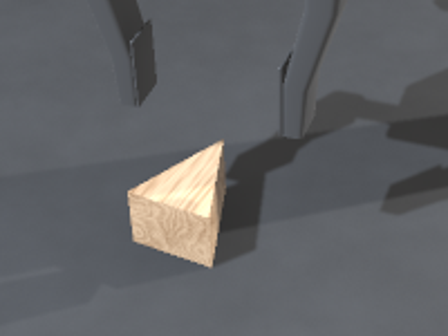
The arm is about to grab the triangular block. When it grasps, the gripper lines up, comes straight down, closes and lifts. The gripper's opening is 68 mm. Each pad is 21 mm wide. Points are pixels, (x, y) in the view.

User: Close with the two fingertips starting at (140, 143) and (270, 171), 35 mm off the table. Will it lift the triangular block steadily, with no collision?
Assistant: No.
